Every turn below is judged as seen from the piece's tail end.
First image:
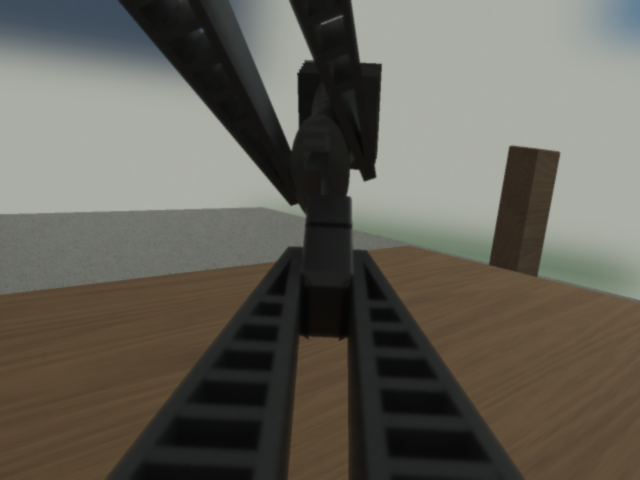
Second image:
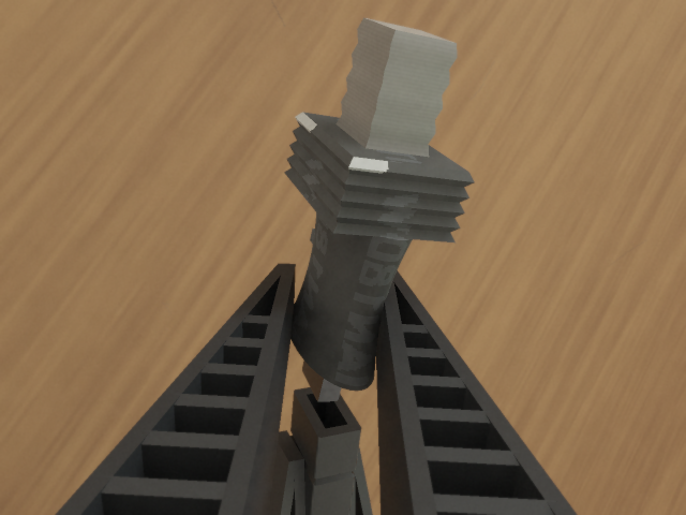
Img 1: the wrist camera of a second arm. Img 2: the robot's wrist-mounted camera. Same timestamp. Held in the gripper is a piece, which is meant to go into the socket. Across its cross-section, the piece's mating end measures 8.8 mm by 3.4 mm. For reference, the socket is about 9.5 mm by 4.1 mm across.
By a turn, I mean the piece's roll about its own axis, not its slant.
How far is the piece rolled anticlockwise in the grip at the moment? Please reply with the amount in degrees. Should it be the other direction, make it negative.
21

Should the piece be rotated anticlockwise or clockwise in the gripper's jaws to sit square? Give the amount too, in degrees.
Clockwise, 21 degrees
